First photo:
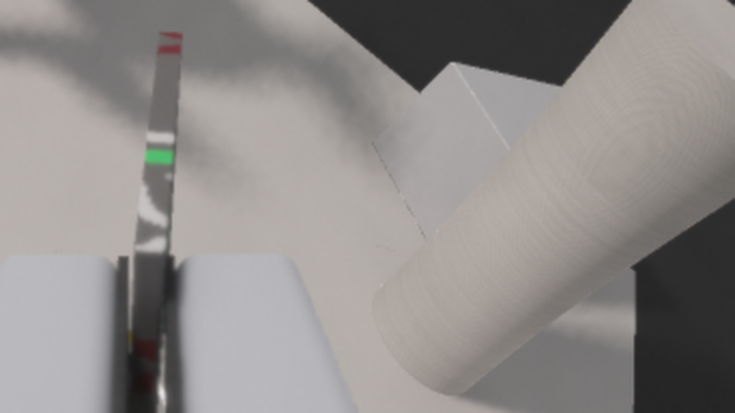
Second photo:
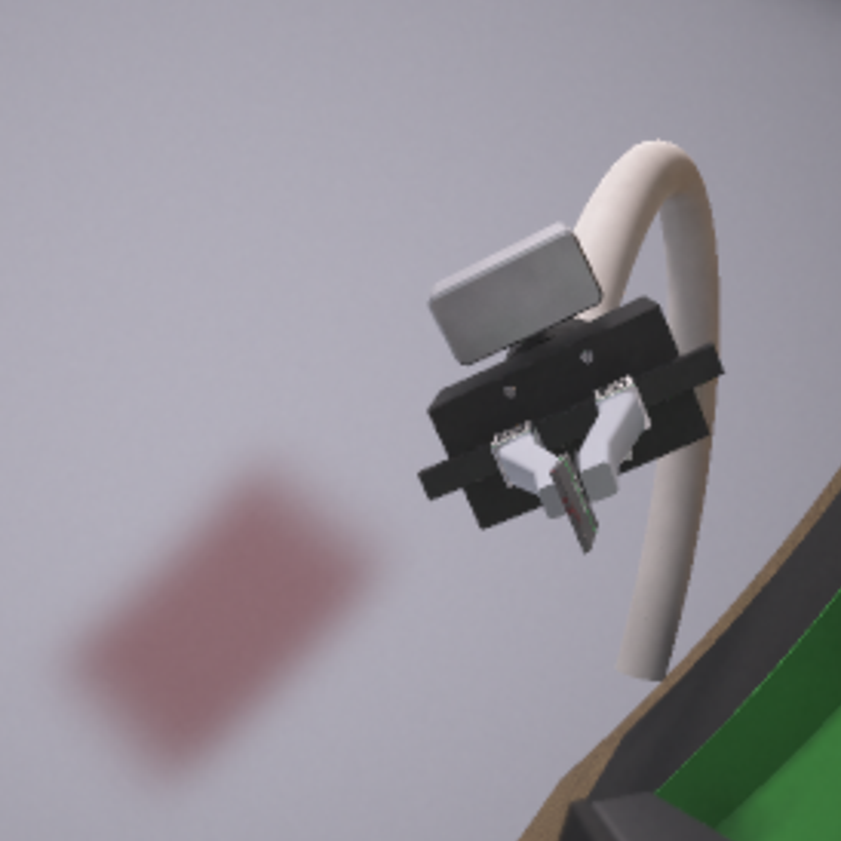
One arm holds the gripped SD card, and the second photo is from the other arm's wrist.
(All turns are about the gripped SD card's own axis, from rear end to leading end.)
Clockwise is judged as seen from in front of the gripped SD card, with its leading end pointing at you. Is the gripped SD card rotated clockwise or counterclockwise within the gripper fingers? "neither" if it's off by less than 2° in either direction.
Counterclockwise
